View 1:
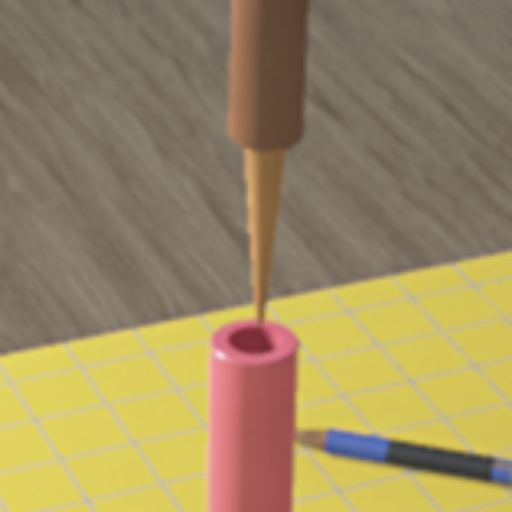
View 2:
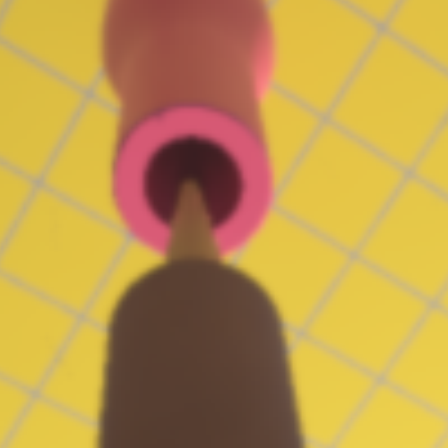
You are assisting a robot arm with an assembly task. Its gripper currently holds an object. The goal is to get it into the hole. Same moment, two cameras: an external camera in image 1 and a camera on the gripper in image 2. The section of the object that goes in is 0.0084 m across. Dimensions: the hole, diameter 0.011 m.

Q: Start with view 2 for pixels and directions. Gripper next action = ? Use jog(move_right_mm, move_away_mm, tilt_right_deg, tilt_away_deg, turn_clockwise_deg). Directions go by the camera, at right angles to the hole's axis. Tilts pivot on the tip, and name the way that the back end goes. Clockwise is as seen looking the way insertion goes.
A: jog(0.4, 0.9, 0, 1, 0)
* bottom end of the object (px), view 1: (260, 322)
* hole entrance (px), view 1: (254, 340)
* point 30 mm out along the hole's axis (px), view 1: (258, 208)
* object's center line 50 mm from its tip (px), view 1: (267, 98)
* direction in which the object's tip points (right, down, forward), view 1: [-0.06, 0.91, 0.42]
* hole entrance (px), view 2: (193, 185)
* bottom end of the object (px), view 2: (189, 188)
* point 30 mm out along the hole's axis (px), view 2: (196, 283)
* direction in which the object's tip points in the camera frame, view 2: [-0.13, -0.50, 0.86]
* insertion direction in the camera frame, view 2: [-0.12, -0.51, 0.85]
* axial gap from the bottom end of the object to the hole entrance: 4.2 mm
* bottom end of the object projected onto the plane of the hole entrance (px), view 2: (189, 177)
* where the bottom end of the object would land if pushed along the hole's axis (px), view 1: (259, 340)
